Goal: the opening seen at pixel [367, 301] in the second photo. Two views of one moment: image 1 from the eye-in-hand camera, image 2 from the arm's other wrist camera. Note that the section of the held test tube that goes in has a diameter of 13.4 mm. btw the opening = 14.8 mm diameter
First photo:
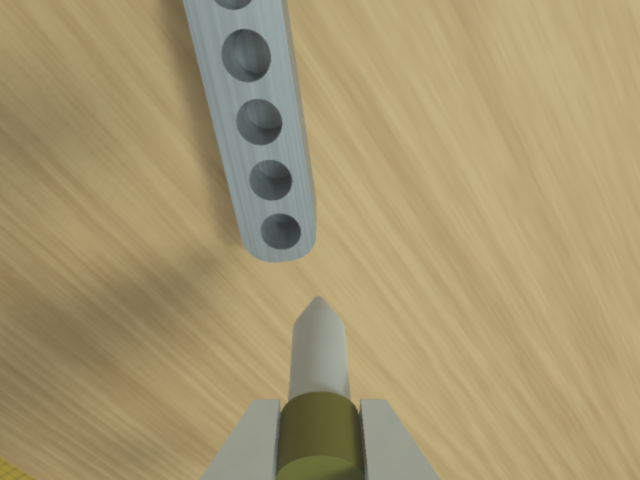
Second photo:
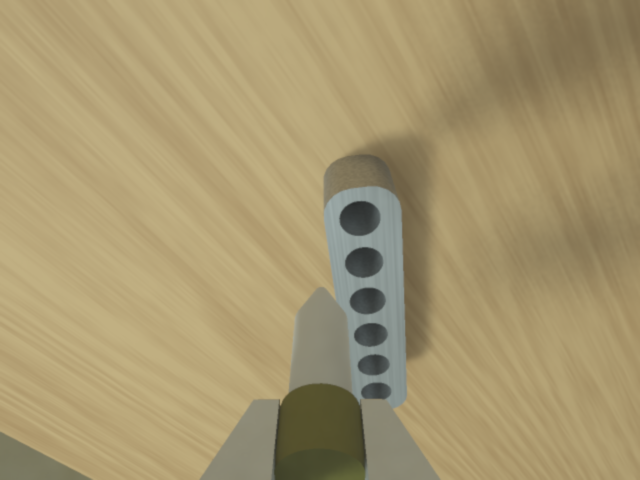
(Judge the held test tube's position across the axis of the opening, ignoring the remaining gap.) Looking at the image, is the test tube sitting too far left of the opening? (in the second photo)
Yes
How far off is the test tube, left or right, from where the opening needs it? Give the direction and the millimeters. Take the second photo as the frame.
14.9 mm left
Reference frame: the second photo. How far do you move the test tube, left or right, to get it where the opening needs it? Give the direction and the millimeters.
14.9 mm right
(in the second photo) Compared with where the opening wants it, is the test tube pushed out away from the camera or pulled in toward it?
Pulled in
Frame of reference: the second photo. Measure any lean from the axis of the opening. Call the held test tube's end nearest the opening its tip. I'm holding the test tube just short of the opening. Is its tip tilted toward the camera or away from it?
Away from the camera.
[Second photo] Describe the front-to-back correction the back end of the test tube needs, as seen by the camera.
Leaning away from the camera
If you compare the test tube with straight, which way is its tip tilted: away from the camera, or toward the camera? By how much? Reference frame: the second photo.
Away from the camera, 3 degrees
